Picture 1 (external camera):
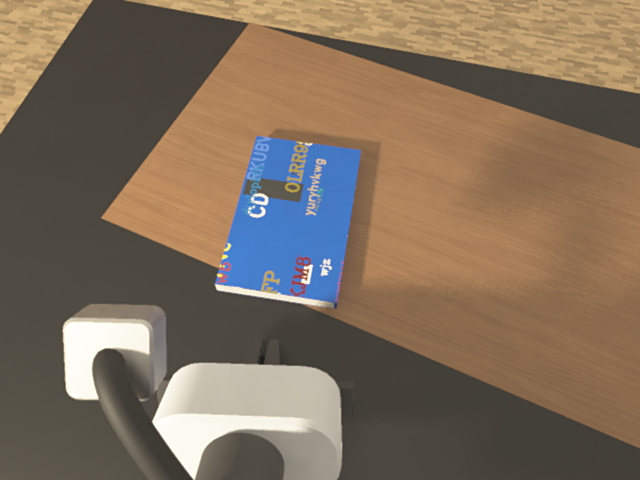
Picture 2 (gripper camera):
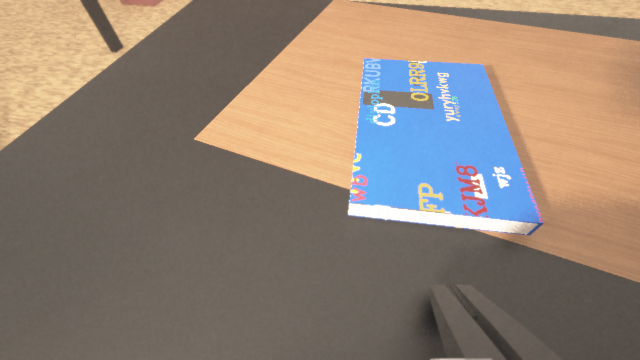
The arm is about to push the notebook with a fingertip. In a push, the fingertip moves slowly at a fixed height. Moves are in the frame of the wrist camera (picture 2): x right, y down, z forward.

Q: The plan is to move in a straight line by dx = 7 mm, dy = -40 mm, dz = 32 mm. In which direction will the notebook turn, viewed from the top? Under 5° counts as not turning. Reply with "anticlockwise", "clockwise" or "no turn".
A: no turn
